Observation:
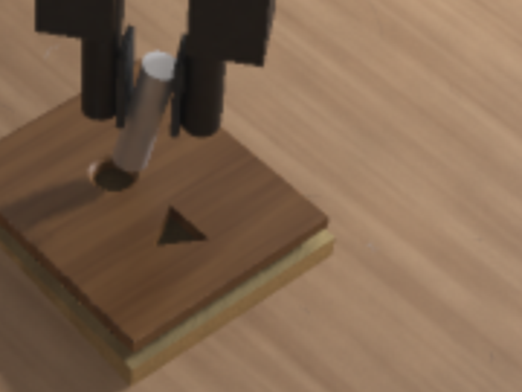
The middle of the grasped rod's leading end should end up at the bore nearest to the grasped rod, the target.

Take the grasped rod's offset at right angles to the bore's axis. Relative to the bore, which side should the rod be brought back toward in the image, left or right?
Left
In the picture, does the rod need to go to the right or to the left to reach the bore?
It needs to go to the left.
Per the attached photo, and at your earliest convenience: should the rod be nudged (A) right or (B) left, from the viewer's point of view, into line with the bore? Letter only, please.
B
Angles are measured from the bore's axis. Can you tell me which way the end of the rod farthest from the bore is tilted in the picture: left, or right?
Right
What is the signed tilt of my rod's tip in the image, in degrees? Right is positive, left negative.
-11°
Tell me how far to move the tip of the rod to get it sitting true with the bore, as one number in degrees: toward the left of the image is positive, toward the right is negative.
-11°
